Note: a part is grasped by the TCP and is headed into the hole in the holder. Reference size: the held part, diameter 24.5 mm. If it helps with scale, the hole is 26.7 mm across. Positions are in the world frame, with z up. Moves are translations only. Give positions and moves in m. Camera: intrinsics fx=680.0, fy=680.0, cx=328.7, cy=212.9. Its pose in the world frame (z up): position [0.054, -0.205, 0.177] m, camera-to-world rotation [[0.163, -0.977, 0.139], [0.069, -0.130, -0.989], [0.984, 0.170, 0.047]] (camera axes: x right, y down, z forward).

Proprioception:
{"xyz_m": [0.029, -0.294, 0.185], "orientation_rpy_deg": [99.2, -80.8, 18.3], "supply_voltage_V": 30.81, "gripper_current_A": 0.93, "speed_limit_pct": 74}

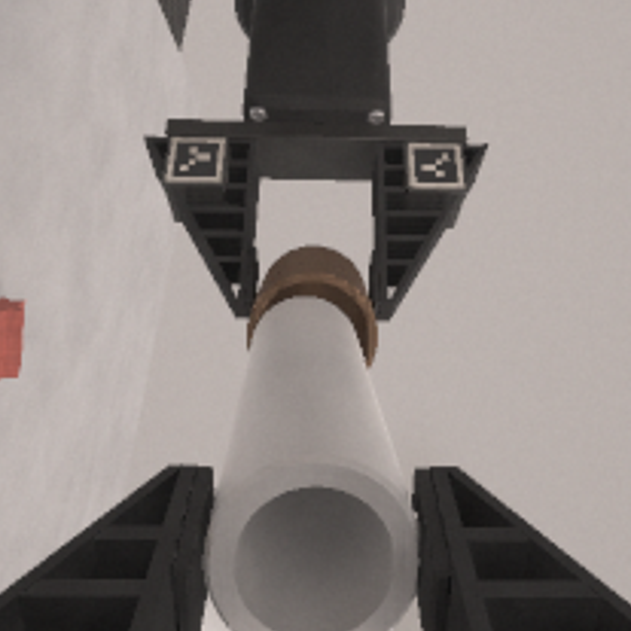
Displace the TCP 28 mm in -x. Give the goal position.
[0.001, -0.294, 0.185]
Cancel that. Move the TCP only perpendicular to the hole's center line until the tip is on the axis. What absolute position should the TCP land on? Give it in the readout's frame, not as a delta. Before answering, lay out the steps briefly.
Now at [0.029, -0.294, 0.185]
Move by [0.002, 0.000, 0.001]
x: 0.029 + 0.002 = 0.031
y: -0.294 + 0.000 = -0.294
z: 0.185 + 0.001 = 0.186
So: [0.031, -0.294, 0.186]
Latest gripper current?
0.93 A
